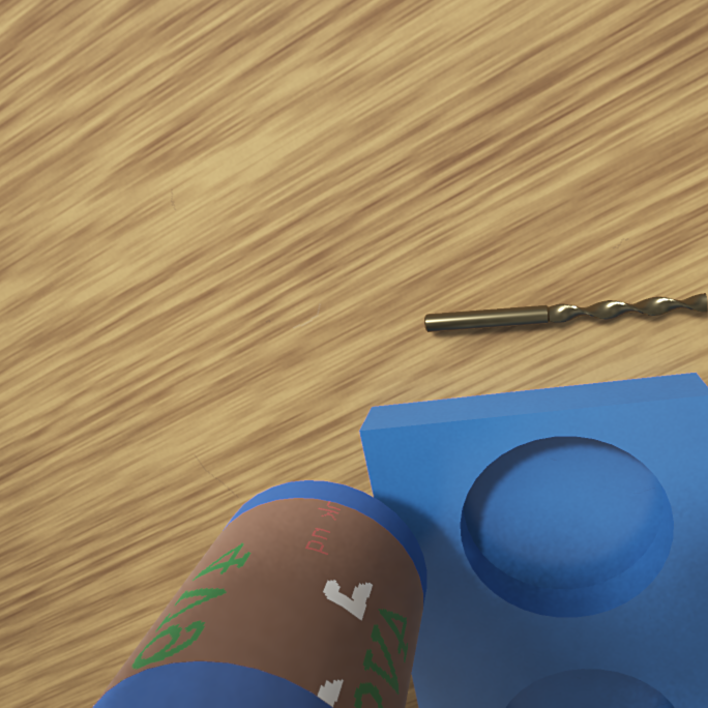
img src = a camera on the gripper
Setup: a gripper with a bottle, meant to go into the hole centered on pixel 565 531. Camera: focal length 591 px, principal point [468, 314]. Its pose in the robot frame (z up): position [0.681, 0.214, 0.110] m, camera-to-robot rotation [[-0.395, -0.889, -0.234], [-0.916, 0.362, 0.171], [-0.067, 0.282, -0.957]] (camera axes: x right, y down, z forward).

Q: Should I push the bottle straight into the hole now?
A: Not yet. Shift the bottle 44 mm right and 8 mm closer to the camera. Then slide it straight in.
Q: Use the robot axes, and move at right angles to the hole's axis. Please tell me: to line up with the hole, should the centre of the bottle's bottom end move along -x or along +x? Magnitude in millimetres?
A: 16 mm -x
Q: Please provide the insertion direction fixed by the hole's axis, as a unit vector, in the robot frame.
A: [0.00, 0.00, -1.00]
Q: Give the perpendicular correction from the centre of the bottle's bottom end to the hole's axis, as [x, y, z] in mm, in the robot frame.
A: [-15.8, -41.6, 0.0]
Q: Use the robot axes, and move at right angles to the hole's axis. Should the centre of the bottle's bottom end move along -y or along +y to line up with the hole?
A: -y
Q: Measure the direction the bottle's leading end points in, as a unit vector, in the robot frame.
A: [0.00, 0.00, -1.00]
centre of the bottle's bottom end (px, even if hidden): [326, 565]
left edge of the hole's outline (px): [461, 514]
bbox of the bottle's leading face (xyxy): [236, 484, 417, 638]
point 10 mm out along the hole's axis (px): [570, 566]
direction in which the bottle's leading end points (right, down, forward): [0.07, -0.28, 0.96]
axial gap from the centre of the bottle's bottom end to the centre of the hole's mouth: 10 mm
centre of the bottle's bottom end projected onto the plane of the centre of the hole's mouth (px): [341, 530]
